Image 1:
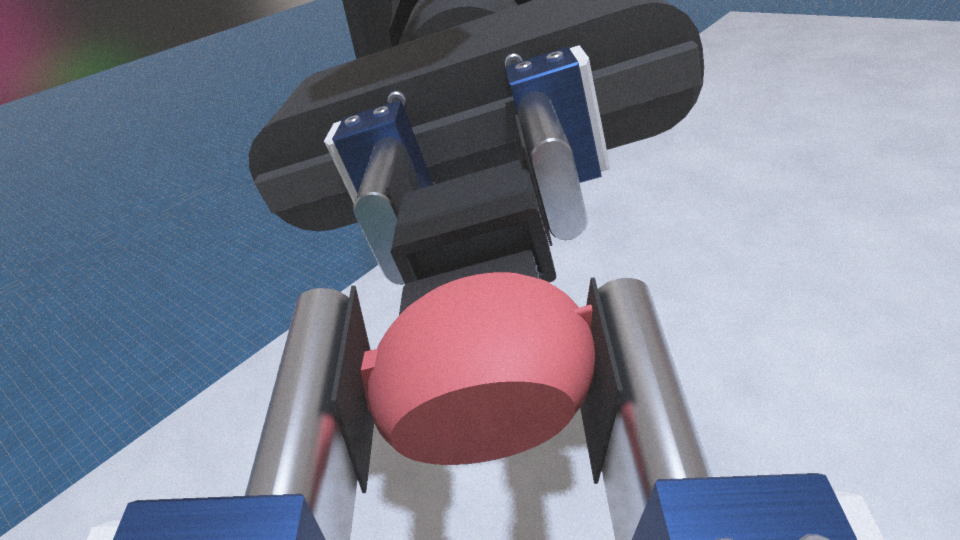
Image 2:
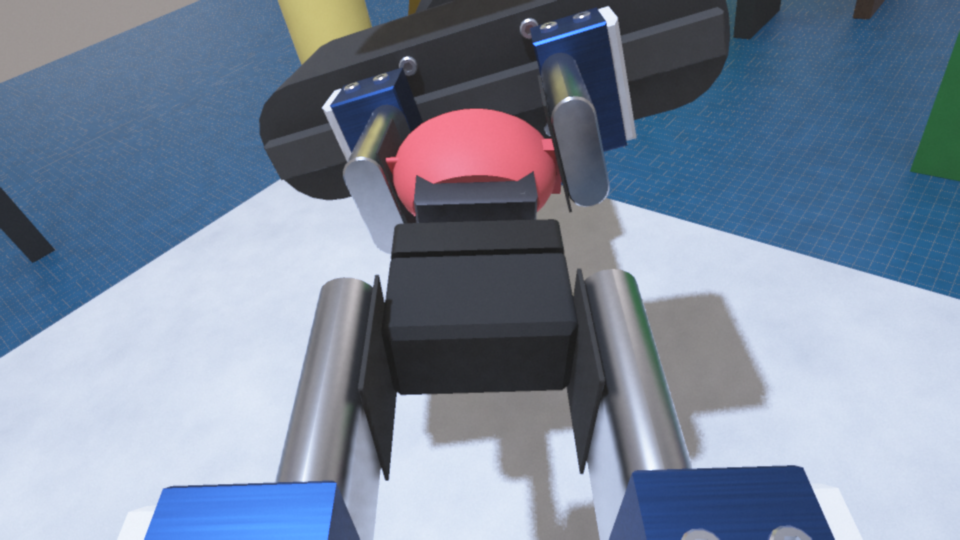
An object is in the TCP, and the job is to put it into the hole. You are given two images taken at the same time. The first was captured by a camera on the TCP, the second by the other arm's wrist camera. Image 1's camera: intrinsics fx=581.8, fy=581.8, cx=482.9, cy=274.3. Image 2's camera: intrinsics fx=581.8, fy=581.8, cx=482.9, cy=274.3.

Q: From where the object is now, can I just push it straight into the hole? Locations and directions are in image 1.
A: Yes. It's lined up and straight, so slide it straight in.

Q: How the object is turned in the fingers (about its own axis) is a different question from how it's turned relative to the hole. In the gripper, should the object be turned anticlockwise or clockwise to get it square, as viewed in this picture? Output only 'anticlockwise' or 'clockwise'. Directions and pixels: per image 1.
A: clockwise
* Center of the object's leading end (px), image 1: (476, 291)
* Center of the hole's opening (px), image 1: (475, 264)
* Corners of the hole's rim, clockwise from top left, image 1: (406, 256), (527, 222), (542, 273), (427, 303)
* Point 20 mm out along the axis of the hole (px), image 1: (477, 332)
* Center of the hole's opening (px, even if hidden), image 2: (477, 257)
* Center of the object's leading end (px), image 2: (476, 225)
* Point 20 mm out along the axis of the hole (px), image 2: (475, 189)
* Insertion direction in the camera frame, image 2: [0.03, 0.71, -0.71]
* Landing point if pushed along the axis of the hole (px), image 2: (477, 256)
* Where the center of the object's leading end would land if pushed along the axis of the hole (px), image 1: (475, 264)
